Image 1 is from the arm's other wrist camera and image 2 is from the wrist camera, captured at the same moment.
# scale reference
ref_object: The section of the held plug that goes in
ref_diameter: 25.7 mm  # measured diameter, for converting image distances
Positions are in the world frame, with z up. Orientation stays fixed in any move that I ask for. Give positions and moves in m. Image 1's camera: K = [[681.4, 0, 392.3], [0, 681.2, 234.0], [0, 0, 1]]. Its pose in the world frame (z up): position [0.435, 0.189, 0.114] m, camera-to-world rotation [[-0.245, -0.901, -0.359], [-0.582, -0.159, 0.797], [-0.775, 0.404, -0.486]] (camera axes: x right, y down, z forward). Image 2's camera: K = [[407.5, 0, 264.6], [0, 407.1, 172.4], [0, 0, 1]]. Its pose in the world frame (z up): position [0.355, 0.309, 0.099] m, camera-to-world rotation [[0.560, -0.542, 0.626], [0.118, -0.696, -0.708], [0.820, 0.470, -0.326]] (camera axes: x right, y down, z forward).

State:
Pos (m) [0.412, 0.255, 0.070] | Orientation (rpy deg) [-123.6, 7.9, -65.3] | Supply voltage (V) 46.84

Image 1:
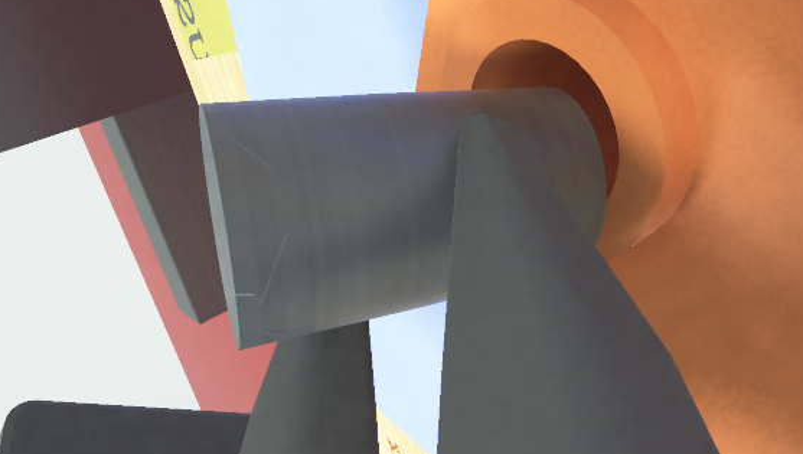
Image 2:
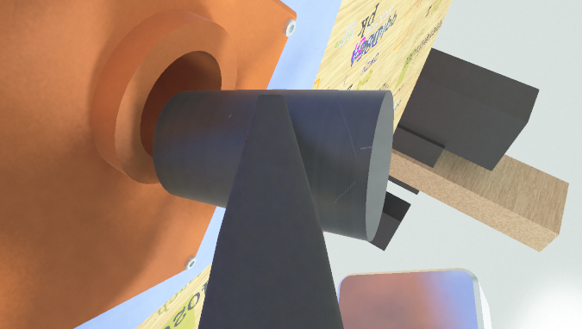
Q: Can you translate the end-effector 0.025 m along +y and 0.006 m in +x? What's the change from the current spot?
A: [0.006, 0.025, 0.000]
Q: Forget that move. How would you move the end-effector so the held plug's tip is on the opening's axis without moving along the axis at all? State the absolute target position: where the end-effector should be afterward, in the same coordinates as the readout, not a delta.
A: [0.416, 0.260, 0.070]
